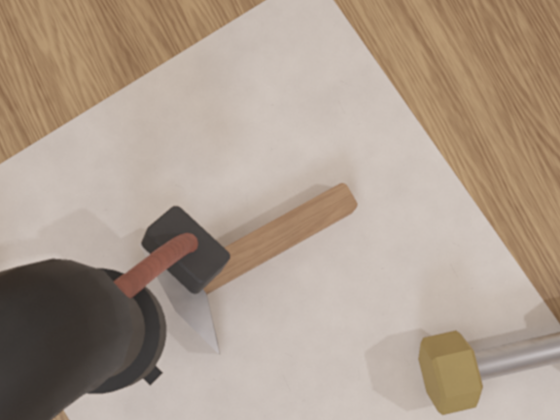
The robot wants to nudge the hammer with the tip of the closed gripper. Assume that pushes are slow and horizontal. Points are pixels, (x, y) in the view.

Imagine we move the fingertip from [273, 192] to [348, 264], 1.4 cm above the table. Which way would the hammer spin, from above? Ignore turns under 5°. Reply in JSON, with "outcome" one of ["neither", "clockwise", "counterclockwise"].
{"outcome": "clockwise"}
